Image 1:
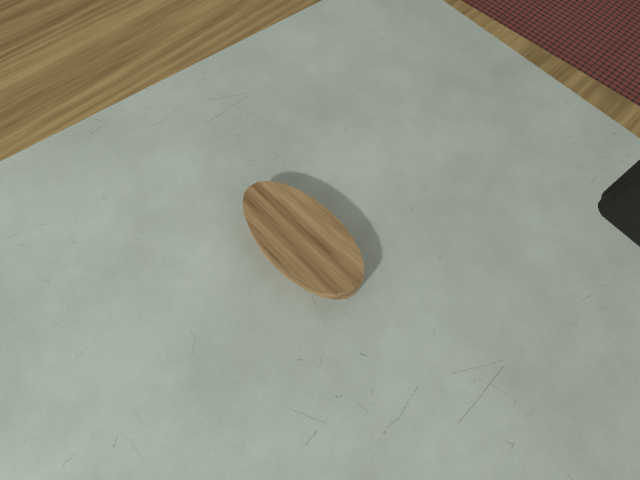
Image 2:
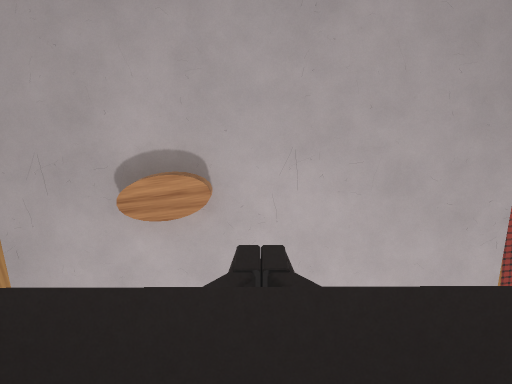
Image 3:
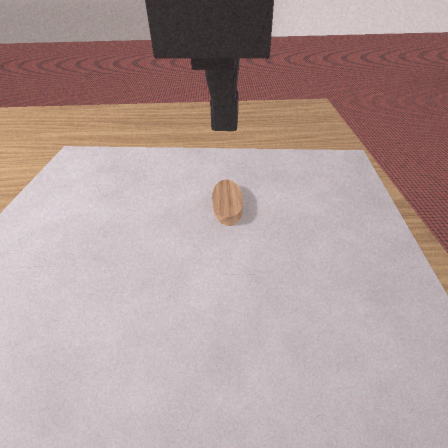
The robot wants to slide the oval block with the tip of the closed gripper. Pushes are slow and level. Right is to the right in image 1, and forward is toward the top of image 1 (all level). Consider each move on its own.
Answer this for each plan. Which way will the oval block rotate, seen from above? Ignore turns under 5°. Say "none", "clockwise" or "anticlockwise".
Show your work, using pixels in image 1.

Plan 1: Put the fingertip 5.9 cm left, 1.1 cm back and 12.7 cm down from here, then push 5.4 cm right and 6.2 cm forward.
Center of mass: (301, 238)
Path: (274, 383) to (391, 246)
Looking along the push, its line passes 3.7 cm right of the center of mass.
Pushing on the right turns it counterclockwise.
Answer: anticlockwise

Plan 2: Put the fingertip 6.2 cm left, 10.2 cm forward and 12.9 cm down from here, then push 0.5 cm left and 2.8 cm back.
Center of mass: (301, 238)
Path: (279, 161) to (266, 205)
Looking along the push, its line passes 2.1 cm right of the center of mass.
Pushing on the right turns it counterclockwise.
Answer: anticlockwise

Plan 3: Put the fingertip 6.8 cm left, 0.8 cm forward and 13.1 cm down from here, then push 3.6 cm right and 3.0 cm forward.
Center of mass: (301, 238)
Path: (258, 338) to (338, 274)
Looking along the push, its line passes 2.5 cm right of the center of mass.
Pushing on the right turns it counterclockwise.
Answer: anticlockwise

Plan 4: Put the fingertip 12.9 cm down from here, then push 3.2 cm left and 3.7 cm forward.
Center of mass: (301, 238)
Path: (410, 356) to (335, 275)
The line of the push goes through the center of mass.
That leaves almost no lever to turn it.
Answer: none

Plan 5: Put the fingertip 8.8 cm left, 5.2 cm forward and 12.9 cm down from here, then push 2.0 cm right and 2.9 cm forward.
Center of mass: (301, 238)
Path: (221, 245) to (265, 195)
Looking along the push, its line passes 3.0 cm left of the center of mass.
Pushing on the left turns it clockwise.
Answer: clockwise

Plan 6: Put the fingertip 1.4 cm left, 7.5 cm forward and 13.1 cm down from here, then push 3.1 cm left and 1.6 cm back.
Center of mass: (301, 238)
Path: (369, 206) to (310, 233)
Looking along the push, its line passes 0.1 cm right of the center of mass.
That leaves almost no lever to turn it.
Answer: none

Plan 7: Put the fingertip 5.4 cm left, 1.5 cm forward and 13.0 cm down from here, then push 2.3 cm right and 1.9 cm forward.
Center of mass: (301, 238)
Path: (289, 322) to (339, 283)
Looking along the push, its line passes 2.9 cm right of the center of mass.
Pushing on the right turns it counterclockwise.
Answer: anticlockwise

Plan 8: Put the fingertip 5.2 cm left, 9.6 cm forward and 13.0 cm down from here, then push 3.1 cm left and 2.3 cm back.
Center of mass: (301, 238)
Path: (298, 171) to (238, 207)
Looking along the push, its line passes 3.4 cm right of the center of mass.
Pushing on the right turns it counterclockwise.
Answer: anticlockwise
